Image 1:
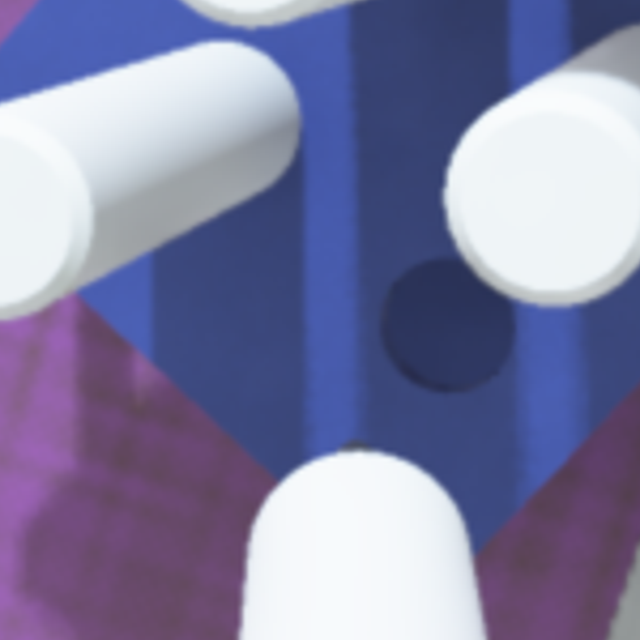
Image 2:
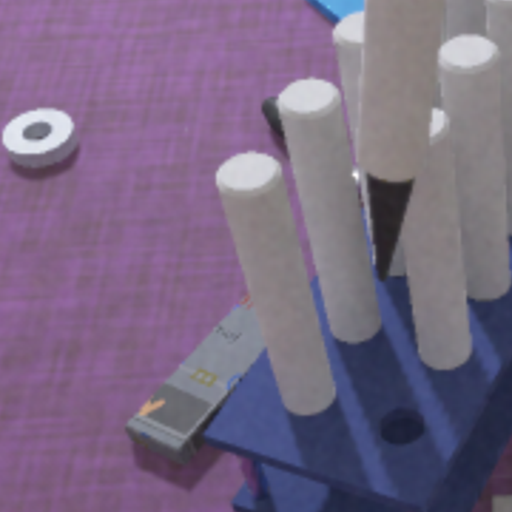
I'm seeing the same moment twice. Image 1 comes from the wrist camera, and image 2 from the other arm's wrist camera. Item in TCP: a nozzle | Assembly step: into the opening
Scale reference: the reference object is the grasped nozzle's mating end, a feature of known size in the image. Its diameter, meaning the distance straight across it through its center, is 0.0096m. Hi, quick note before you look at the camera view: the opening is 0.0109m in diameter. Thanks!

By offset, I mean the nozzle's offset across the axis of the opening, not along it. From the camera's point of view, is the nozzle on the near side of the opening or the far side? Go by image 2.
The near side.

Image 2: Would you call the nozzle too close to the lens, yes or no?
Yes

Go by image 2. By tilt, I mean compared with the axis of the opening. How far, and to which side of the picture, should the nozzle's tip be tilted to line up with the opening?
11° to the right

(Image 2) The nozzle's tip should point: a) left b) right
b

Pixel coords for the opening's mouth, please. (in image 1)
(447, 325)

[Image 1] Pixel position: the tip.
(354, 454)

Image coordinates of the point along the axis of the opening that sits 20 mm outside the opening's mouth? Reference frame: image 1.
(405, 368)

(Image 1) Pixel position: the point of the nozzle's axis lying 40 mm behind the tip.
(361, 619)

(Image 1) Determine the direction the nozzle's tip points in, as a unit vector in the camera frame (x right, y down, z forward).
[0.00, -0.16, 0.99]

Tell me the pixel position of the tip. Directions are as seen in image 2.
(381, 277)

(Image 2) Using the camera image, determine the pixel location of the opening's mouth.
(401, 426)

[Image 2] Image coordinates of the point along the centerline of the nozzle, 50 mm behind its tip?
(401, 42)

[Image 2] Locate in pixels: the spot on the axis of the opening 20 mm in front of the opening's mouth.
(391, 367)

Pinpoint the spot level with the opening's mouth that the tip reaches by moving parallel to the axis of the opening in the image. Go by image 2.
(408, 428)

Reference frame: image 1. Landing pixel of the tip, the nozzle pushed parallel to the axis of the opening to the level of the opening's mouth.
(461, 340)
